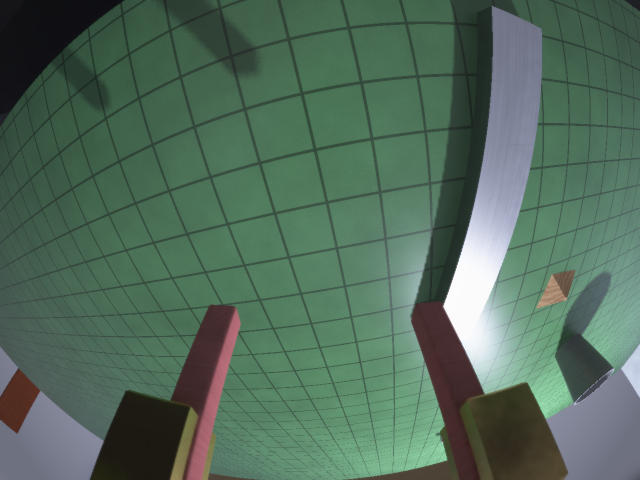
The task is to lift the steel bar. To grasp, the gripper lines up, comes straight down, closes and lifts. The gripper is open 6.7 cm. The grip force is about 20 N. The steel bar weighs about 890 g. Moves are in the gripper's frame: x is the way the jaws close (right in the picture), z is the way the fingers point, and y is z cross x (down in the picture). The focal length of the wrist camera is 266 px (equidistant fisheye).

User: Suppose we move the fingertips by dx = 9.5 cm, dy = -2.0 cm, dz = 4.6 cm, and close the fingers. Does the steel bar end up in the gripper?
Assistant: No.

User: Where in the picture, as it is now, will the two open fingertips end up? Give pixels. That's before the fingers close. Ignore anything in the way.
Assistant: (442, 216) and (530, 218)

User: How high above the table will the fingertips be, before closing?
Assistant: 1.4 cm

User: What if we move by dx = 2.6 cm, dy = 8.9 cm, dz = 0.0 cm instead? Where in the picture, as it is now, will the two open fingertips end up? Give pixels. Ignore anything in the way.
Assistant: (312, 412) and (417, 404)

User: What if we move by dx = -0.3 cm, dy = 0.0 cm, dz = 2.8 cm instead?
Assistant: (246, 271) and (388, 270)

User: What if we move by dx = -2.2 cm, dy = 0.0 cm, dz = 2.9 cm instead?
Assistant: (211, 269) and (349, 269)

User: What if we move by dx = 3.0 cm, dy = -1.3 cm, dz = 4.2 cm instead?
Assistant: (316, 232) and (445, 232)

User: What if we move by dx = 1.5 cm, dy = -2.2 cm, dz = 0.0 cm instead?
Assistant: (269, 265) and (459, 261)

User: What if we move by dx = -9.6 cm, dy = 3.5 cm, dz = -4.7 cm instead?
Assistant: (69, 402) and (171, 443)

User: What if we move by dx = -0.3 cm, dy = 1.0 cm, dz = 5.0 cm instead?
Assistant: (258, 262) and (377, 261)

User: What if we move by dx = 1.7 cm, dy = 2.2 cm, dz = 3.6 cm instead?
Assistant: (292, 296) and (414, 292)
